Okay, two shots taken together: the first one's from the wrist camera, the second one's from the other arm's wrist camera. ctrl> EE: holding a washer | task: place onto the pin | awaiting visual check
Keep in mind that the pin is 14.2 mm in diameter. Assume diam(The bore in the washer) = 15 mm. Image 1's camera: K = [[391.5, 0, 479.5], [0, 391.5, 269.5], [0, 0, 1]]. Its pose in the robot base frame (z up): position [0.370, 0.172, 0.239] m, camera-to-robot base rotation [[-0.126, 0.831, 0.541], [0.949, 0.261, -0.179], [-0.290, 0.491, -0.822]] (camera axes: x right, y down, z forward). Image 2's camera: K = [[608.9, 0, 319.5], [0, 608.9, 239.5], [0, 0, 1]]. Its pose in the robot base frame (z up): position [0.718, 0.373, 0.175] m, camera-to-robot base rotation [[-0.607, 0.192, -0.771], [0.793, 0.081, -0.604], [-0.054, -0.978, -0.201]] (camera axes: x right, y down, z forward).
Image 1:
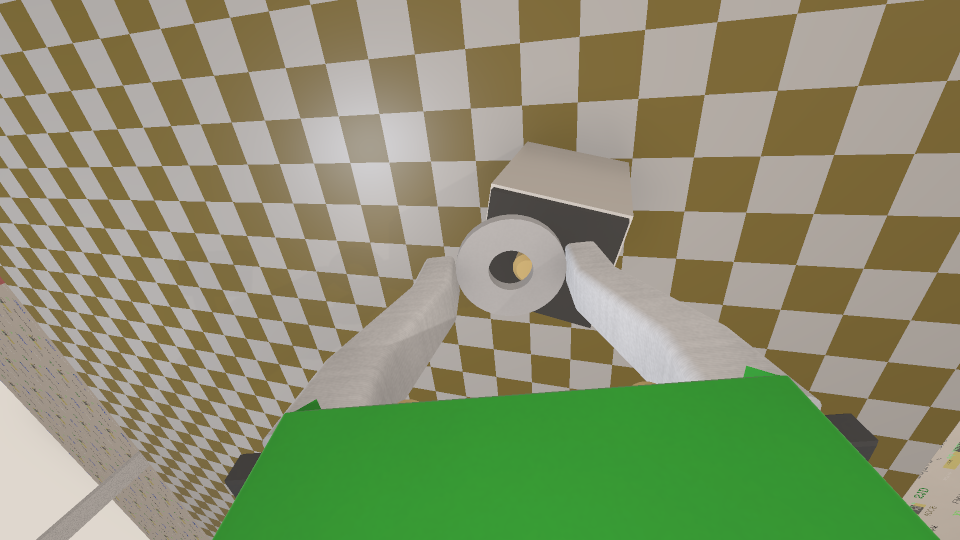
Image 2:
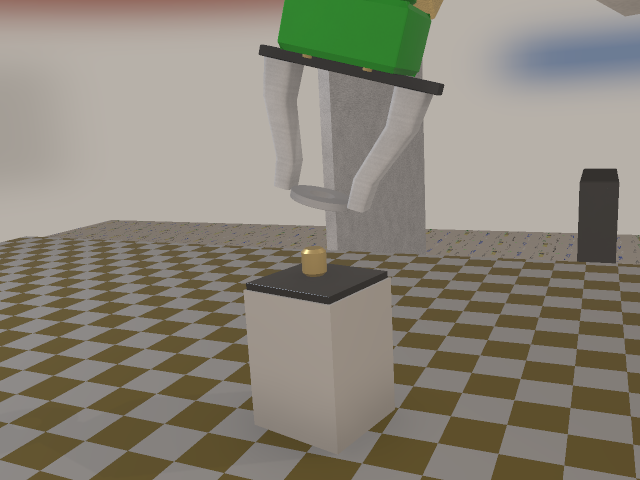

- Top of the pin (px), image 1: [528, 271]
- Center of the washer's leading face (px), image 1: [510, 264]
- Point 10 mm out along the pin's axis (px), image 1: [523, 283]
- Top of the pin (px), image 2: [313, 247]
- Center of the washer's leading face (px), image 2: [320, 201]
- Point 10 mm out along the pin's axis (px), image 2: [312, 230]
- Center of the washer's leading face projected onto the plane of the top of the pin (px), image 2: [323, 241]
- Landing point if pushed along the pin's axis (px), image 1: [524, 235]
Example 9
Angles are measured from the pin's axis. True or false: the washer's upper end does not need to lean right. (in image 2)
true
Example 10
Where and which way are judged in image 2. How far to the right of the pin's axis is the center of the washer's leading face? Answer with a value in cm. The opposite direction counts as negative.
0.6
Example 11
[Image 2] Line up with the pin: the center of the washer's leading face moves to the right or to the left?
Left
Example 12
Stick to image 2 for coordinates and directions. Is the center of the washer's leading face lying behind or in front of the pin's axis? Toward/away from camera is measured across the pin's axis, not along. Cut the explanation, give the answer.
Behind
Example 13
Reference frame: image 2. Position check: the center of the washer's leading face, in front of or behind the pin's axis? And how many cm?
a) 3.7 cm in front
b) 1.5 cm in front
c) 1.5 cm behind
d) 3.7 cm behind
c
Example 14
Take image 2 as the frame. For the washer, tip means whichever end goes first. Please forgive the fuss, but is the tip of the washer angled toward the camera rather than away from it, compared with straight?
No
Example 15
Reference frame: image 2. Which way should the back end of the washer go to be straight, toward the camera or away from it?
Away from the camera, by 6°.
